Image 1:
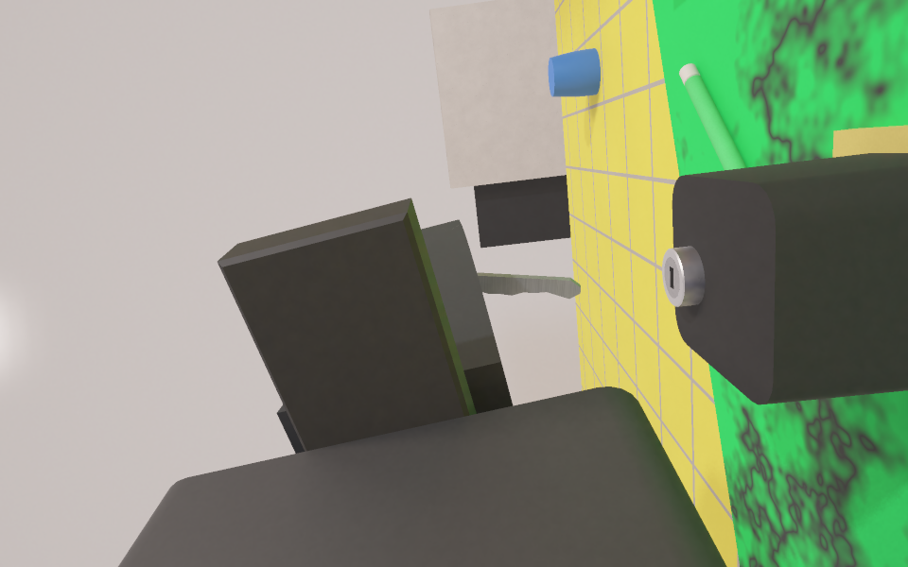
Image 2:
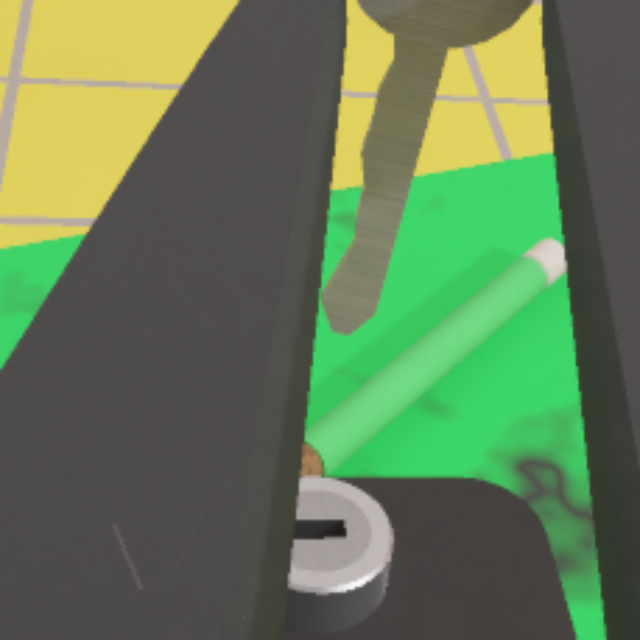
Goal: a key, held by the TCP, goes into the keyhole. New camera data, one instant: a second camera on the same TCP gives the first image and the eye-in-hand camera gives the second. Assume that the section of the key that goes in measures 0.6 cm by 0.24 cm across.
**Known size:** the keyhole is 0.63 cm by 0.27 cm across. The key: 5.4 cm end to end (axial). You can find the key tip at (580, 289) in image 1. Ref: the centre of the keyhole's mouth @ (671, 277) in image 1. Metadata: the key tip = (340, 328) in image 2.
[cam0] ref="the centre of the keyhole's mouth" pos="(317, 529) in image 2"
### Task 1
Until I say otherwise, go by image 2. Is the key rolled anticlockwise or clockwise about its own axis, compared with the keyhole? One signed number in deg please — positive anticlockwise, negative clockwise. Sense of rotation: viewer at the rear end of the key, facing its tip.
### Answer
-9

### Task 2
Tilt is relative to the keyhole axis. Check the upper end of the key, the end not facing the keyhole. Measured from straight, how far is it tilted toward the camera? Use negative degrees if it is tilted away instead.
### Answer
-8°

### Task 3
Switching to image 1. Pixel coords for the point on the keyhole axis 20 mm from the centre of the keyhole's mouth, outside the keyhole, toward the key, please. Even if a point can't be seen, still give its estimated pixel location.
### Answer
(602, 285)

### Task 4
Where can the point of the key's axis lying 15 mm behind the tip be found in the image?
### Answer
(528, 286)

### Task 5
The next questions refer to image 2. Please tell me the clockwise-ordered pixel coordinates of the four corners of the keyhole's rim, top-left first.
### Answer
(288, 520), (344, 520), (347, 538), (290, 539)

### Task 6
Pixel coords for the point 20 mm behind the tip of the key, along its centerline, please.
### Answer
(387, 155)

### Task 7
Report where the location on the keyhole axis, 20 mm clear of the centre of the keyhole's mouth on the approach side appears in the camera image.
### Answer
(338, 380)

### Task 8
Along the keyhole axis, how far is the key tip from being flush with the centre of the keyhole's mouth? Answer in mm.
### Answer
26.3 mm

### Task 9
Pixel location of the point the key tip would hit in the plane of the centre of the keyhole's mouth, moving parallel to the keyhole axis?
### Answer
(312, 526)

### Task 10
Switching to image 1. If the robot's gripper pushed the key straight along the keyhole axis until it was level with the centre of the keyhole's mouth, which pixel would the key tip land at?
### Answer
(671, 279)

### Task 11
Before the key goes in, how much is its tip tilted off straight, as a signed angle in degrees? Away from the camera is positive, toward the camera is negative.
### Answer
-4°

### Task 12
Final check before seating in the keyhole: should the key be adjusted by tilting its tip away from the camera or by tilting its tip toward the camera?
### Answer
It should be adjusted by tilting its tip 4° away from the camera.
